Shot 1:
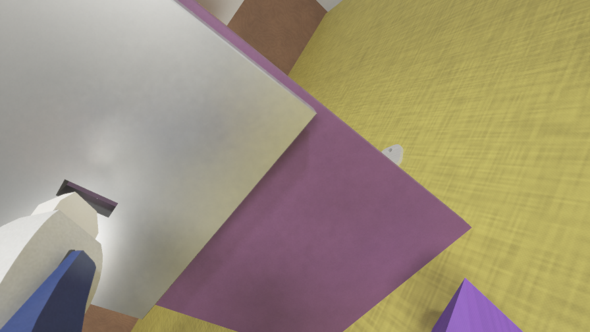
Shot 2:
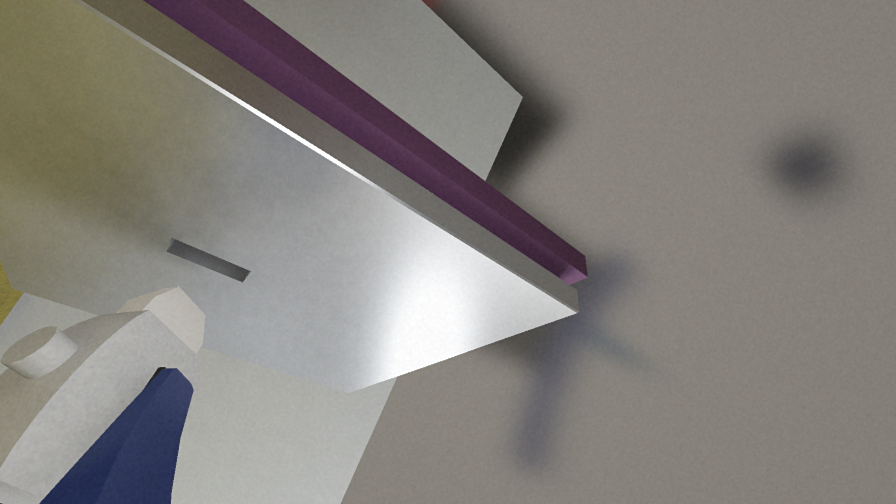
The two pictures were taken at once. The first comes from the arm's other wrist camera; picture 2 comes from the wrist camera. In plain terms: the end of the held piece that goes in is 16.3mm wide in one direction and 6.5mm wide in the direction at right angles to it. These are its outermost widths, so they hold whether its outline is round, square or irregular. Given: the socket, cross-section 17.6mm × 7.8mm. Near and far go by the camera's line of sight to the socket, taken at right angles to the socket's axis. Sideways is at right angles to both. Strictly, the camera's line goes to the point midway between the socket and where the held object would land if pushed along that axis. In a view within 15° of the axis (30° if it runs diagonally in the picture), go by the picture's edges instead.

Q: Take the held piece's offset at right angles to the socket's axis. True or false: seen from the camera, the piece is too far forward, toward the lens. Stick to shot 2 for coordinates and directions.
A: False

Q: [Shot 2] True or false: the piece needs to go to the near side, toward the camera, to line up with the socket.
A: True

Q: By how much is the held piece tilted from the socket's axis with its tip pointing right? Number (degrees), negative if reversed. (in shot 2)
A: 7

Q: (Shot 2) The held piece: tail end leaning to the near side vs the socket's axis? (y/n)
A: yes

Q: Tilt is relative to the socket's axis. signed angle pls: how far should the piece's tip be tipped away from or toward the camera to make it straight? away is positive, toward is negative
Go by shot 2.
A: -12°

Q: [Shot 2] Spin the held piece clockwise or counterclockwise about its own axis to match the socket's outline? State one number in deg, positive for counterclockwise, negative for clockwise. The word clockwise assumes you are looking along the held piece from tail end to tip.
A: 38

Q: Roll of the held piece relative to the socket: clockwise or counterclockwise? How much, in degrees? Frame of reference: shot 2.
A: clockwise, 38 deg

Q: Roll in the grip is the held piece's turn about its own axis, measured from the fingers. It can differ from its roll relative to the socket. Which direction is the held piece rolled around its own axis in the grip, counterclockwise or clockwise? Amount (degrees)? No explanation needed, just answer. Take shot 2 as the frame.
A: counterclockwise, 10 deg
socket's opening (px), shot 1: [87, 199]
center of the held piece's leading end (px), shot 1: [80, 203]
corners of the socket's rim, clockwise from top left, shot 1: [64, 179], [118, 203], [108, 217], [55, 195]
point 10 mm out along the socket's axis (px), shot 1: [71, 217]
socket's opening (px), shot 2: [209, 261]
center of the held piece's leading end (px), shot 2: [185, 302]
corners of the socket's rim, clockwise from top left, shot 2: [171, 237], [251, 271], [242, 282], [166, 251]
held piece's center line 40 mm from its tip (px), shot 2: [24, 493]
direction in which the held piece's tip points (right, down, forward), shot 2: [0.07, -0.64, 0.77]
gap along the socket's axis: 9.0 mm
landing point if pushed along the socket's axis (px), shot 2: [205, 270]
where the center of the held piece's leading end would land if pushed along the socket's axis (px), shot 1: [94, 187]

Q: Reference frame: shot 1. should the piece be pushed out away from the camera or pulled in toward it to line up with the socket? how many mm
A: pushed out away from the camera, 5.8 mm

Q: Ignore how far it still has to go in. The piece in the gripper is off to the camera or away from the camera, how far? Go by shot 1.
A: To the camera, 5.8 mm.
